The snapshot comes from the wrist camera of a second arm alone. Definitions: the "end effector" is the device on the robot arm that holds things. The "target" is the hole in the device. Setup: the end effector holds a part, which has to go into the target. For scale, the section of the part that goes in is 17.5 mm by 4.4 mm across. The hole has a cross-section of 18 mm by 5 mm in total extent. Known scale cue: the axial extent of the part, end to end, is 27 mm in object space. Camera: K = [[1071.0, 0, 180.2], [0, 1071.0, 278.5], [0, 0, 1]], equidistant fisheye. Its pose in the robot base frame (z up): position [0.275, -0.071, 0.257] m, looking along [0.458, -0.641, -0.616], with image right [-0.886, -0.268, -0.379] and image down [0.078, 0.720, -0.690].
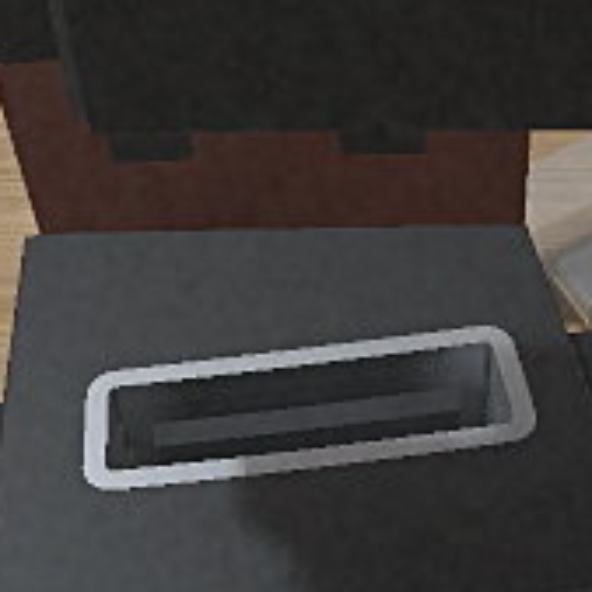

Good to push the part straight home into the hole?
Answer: No. Roll the part 9.2 degrees anticlockwise, as seen from its tail end. Then push it straight in.
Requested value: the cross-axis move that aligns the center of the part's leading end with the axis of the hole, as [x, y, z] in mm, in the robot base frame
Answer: [-0.1, 0.0, 0.0]
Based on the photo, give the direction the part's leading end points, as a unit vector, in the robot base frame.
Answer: [0.23, 0.05, -0.97]
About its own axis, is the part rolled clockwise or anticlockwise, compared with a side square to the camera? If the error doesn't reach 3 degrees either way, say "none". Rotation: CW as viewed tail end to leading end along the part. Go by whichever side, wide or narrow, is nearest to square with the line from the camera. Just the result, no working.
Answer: clockwise
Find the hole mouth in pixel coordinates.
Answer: [305, 406]
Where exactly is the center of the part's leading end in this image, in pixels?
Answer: [280, 194]
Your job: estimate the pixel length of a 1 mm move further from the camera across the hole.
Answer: 17.1
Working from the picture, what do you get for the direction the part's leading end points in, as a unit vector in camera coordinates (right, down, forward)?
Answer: [0.15, 0.73, 0.67]
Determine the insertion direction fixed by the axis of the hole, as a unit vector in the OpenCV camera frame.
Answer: [0.15, 0.73, 0.67]
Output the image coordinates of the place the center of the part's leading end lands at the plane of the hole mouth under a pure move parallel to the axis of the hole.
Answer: [303, 407]
